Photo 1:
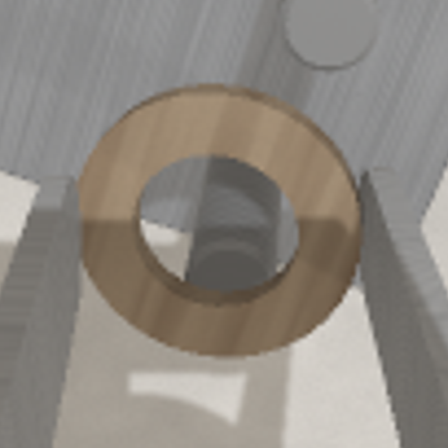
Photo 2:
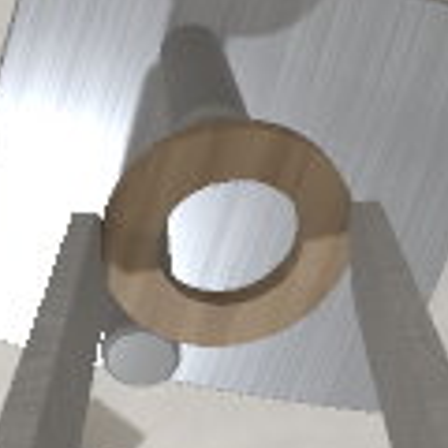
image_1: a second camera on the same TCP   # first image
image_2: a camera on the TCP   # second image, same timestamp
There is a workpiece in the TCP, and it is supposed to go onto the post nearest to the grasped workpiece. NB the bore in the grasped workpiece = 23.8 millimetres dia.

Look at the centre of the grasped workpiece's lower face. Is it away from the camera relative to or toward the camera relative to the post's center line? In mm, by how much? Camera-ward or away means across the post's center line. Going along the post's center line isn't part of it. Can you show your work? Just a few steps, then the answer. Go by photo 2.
Photo 2: leading end at x=226, y=231, post at x=215, y=148
Photo 1: leading end at x=219, y=219, post at x=230, y=283
Let g be the gap along the axis, d the offset away from photo 2's camera, and s the offset to the right in photo 2
s ≈ -1.4 mm
In photo 2 it looks 14.1 mm out along the axis: 0.38 g + 0.93 d + 0.01 s = 14.1
In photo 1 it looks -9.1 mm out along the axis: 0.52 g - 0.82 d + 0.25 s = -9.1
Solving: g = 4.3 mm, d = 13.4 mm
So: 13.4 mm away
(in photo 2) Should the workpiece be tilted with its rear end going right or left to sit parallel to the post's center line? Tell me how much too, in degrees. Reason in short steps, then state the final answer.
Leading end at x=226, y=231
10 mm back along its center line: x=238, y=261
If it were straight, that would be at x=232, y=259
The difference has a component of 5.2 px right
At about 6.51 px/mm, that's 5.2 / 6.51 = 0.8 mm
Its rear end leans asin(0.8 / 10) = 5° that way, so its leading end points left
So: 5° left
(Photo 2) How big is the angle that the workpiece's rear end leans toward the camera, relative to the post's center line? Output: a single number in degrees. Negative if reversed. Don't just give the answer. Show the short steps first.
If it were straight, the workpiece would be seen about 27° from end-on
It's seen about 31° from end-on
Its rear end leans 31 - 27 = 4° away from the camera, so its leading end points toward the camera
So: -4
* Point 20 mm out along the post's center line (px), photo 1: x=220, y=358
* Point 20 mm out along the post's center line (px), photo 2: x=227, y=198
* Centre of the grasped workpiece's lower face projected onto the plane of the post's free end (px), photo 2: x=223, y=220
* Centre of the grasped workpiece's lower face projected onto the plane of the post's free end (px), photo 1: x=222, y=205
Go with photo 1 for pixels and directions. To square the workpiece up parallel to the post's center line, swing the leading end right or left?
Left
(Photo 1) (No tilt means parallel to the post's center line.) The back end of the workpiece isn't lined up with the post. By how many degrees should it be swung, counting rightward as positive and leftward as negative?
+6°
